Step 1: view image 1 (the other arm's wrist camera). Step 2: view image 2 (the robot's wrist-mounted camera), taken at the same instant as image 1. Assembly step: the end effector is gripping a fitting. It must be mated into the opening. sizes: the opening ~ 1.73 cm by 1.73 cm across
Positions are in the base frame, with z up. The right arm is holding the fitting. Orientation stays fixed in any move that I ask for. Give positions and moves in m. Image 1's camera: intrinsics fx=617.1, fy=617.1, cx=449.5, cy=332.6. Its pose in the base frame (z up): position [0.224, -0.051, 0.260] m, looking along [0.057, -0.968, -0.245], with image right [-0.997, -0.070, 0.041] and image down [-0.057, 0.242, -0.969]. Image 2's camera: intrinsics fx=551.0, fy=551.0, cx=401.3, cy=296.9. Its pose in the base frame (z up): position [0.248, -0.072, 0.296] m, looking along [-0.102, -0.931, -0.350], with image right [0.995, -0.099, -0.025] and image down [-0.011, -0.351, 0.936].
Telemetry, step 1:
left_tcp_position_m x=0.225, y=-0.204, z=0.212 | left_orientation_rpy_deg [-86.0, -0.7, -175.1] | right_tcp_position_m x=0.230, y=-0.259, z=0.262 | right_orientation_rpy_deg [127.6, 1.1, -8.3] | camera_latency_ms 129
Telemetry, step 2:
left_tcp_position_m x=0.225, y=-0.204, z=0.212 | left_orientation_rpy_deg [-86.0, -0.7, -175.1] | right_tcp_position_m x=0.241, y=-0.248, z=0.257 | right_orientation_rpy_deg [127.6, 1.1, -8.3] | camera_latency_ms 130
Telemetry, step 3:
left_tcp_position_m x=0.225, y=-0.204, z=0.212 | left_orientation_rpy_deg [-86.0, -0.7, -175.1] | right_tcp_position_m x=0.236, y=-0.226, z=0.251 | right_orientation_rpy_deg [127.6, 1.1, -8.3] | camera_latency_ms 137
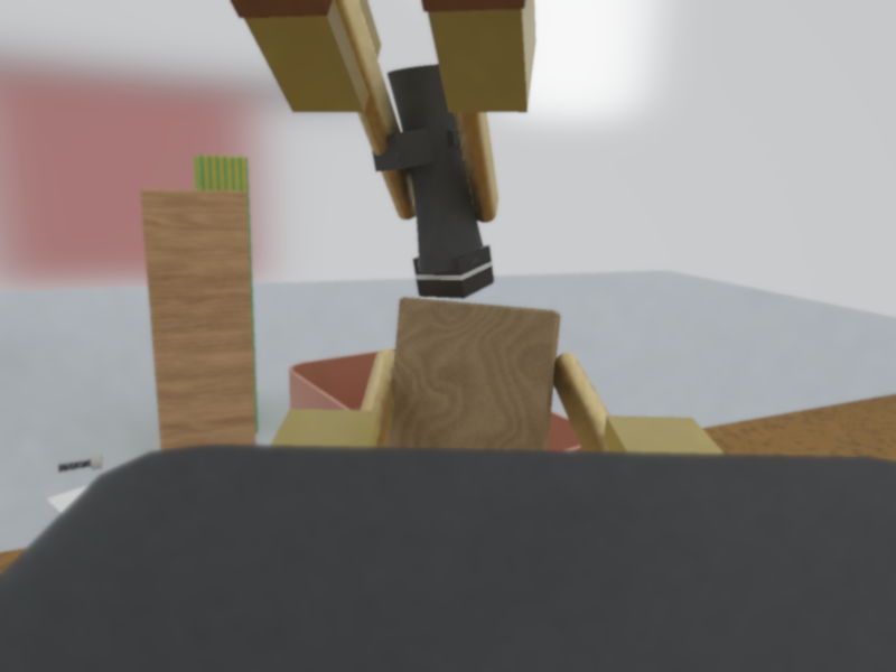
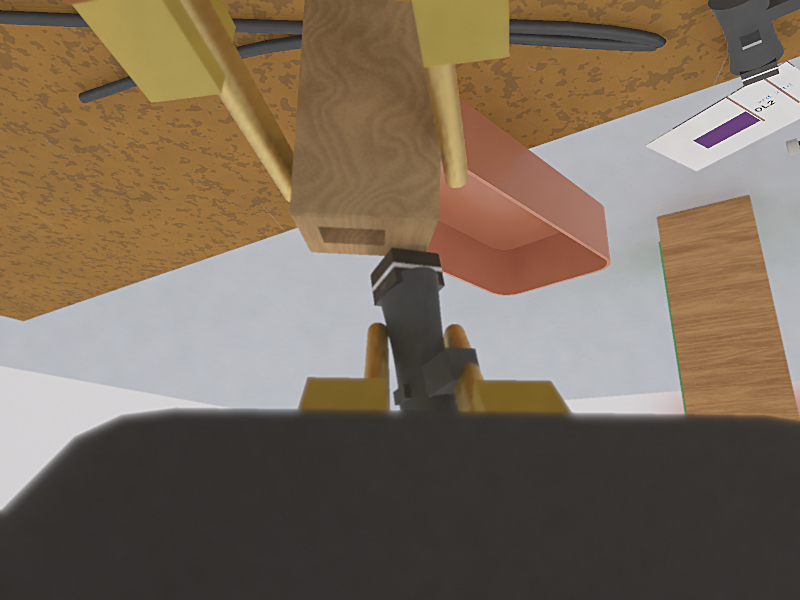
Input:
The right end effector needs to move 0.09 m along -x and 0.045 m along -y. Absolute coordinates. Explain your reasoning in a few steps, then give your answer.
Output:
Now at x=0.236, y=-0.226, z=0.251
Move by x=-0.090, y=-0.045, z=0.000
x: 0.236 - 0.090 = 0.146
y: -0.226 - 0.045 = -0.271
z: 0.251 + 0.000 = 0.251
Final answer: x=0.146, y=-0.271, z=0.251
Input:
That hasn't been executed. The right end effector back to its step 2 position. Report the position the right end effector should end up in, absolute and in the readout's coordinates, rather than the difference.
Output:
x=0.241, y=-0.248, z=0.257
